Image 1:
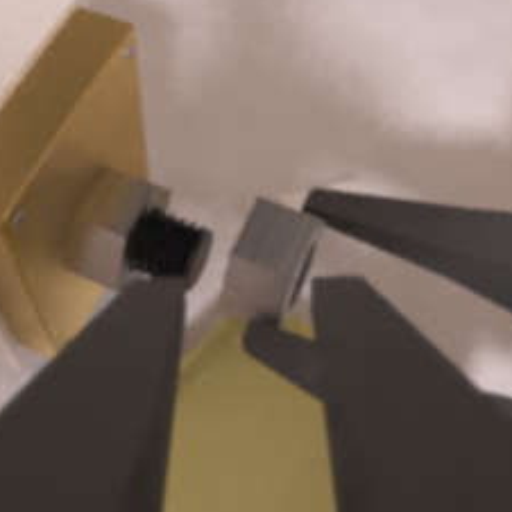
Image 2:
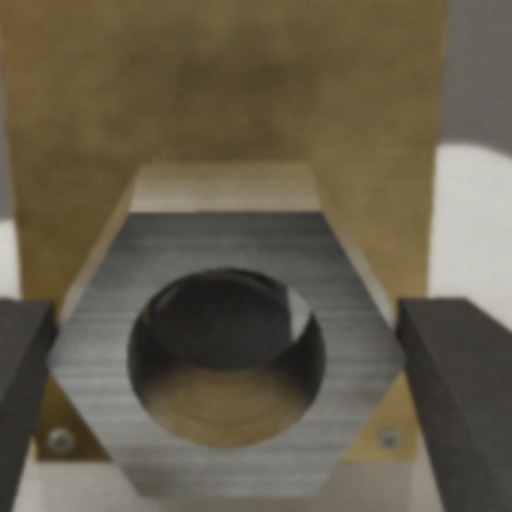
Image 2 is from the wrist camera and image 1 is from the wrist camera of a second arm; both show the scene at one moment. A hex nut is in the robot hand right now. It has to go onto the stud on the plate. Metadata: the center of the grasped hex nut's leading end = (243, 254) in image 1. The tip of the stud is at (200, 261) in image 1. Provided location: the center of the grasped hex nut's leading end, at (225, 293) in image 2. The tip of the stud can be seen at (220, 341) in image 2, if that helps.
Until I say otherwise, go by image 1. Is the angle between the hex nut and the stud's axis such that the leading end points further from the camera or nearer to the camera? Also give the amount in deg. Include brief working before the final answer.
If it were straight, the hex nut would be seen about 81° from end-on
It's seen about 80° from end-on
Its rear end leans 81 - 80 = 1° nearer to the camera, so its leading end points further from the camera
Answer: Further, 1°

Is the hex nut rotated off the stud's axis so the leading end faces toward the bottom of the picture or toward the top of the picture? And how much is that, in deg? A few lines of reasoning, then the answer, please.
Leading end at (243, 254)
10 mm back along its center line: (277, 267)
If it were straight, that would be at (277, 268)
The difference has a component of 0.5 px toward the top of the picture
At about 3.74 px/mm, that's 0.5 / 3.74 = 0.1 mm
Its rear end leans asin(0.1 / 10) = 1° that way, so its leading end points toward the bottom of the picture
Answer: Down, 1°

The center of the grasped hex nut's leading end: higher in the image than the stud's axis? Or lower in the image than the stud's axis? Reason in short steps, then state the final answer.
Leading end at (243, 254), stud at (200, 261)
Gap along the axis ≈ 12.4 mm
Pushed straight on, it lands at (201, 238)
Its miss has a component of 22.3 px toward the top of the picture
Scale that way ≈ 3.59 px/mm
Offset = 22.3 / 3.59 = 6.2 mm
Answer: Higher

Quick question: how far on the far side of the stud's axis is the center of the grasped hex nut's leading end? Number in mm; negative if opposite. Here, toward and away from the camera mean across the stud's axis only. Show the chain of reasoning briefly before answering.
Image 1: leading end at (243, 254), stud at (200, 261)
Image 2: leading end at (225, 293), stud at (220, 341)
Let g be the gap along the axis, d the offset away from image 1's camera, and s the offset downward in image 1
s ≈ -6.2 mm
In image 1 it looks 10.0 mm out along the axis: 0.98 g + 0.19 d = 10.0
In image 2 it looks -5.5 mm out along the axis: 0.47 g + 0.79 d + 0.39 s = -5.5
Solving: g = 12.4 mm, d = -11.3 mm
Answer: -11.3
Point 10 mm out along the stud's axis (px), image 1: (232, 274)
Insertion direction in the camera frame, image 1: [-0.92, -0.35, 0.18]
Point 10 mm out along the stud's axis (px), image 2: (220, 379)
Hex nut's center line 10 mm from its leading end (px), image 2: (226, 330)
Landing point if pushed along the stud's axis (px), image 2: (225, 251)

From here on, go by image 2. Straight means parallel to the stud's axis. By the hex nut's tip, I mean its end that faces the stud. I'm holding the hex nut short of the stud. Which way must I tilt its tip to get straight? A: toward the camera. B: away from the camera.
A

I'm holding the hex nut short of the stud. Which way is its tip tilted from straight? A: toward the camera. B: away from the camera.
B
